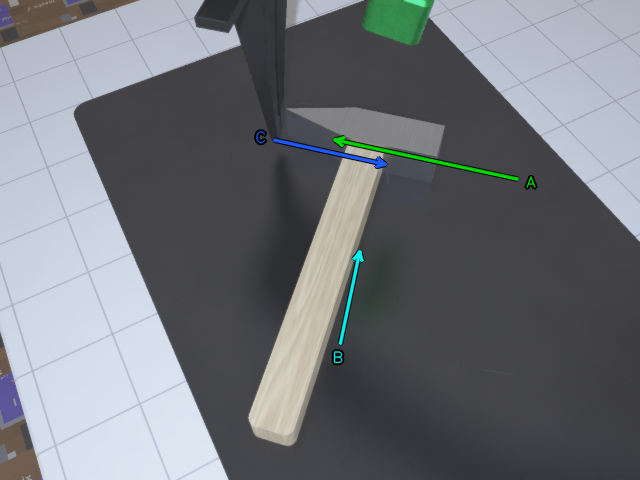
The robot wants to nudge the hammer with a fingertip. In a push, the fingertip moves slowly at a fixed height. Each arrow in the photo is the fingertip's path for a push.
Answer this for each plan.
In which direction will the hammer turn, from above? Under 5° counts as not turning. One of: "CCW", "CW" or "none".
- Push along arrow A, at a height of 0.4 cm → CCW
